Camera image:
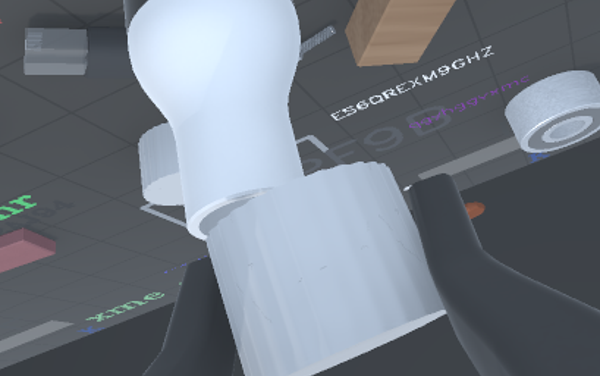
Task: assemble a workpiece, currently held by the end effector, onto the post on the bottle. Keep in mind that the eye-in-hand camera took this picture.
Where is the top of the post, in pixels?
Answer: (250, 217)

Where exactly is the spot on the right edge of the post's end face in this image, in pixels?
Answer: (308, 203)

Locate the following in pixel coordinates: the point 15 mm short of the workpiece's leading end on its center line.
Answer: (341, 315)

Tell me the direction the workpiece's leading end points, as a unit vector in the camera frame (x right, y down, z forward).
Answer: [-0.36, -0.80, 0.48]

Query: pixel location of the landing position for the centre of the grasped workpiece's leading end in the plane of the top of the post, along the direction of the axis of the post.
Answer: (289, 160)

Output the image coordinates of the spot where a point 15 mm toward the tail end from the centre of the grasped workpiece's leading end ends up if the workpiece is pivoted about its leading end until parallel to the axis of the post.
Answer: (327, 318)

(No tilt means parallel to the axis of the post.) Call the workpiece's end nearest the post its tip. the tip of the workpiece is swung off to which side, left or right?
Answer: left

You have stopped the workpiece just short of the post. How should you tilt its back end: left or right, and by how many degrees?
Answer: Left, 7°

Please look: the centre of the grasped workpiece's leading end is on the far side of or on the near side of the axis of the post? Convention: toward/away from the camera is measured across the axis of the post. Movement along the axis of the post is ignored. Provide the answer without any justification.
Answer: near side

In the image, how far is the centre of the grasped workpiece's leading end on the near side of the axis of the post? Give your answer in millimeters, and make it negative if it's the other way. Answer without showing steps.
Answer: +19.0

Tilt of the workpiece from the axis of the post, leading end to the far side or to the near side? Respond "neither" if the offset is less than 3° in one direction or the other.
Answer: near side
